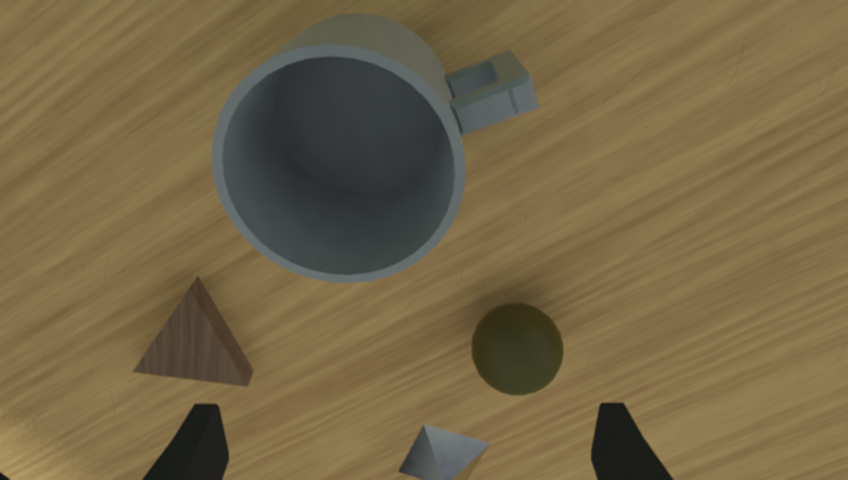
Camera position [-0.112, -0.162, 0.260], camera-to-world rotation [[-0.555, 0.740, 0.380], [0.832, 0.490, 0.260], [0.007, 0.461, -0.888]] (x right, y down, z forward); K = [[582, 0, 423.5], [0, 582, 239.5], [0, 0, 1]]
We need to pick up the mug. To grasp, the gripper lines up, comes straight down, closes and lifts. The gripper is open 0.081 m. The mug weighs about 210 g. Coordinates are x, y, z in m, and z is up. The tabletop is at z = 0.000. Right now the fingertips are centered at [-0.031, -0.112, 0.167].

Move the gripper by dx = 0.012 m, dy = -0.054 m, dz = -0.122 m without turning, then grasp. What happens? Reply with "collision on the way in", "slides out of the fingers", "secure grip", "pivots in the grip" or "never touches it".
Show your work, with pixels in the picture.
Open fingertips: [175, 156] and [384, 156]
Their height above the table: 0.045 m
Way in: clear.
The fingers overlap it by 0.036 m from their tips.
Width at the pads: 0.006 m
Once gripped, the pads press on it about 10° from head-on.
Weight: about 210 g
Center of mass: [367, 128], 0.045 m horizontally from the middle of where it's gripped
The pads can hold that.
Answer: secure grip

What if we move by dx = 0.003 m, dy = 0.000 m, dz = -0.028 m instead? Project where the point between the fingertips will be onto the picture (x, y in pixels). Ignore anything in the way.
[406, 355]

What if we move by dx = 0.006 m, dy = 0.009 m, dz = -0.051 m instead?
[428, 327]
